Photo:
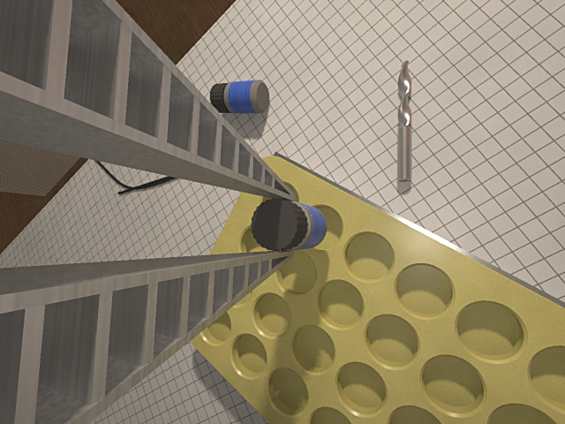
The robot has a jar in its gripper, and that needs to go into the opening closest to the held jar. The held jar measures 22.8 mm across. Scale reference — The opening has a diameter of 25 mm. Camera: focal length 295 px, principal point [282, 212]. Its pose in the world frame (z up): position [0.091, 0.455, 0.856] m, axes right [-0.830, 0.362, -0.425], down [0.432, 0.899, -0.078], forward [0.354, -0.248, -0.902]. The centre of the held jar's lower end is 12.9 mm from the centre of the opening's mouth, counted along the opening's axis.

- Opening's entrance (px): [319, 228]
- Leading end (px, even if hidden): [307, 227]
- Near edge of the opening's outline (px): [341, 229]
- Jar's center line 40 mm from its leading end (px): [274, 224]
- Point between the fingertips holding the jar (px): [290, 225]
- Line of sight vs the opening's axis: 18 degrees
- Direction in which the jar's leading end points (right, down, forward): [0.42, 0.08, 0.90]
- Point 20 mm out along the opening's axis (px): [307, 226]
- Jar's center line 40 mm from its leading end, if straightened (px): [273, 224]
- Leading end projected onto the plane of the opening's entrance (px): [315, 227]
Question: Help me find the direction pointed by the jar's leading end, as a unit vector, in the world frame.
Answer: [0.00, 0.00, -1.00]
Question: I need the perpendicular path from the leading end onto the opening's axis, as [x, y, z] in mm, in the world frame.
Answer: [-2.5, 1.2, 0.0]
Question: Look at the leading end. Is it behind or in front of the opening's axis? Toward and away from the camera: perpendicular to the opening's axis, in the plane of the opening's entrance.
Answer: Behind
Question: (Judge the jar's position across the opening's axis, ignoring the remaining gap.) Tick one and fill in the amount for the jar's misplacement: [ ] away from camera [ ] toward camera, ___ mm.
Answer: Away from camera, 2.7 mm
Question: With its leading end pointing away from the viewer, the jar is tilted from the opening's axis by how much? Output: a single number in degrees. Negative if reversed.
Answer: 0
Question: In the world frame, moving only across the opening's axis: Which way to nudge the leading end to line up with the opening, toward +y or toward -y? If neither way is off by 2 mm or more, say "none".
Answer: none
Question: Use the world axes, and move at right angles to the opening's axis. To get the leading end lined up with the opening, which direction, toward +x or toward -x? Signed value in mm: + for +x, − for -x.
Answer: -2.5
